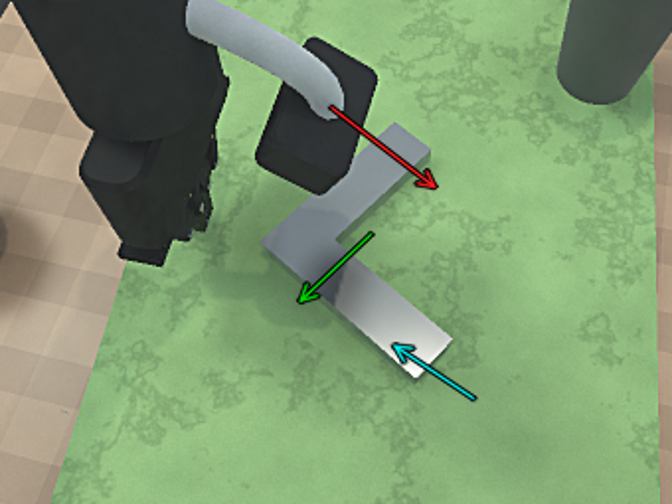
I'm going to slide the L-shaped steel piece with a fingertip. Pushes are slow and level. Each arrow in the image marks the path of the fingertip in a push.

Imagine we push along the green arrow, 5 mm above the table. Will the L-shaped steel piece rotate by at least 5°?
No
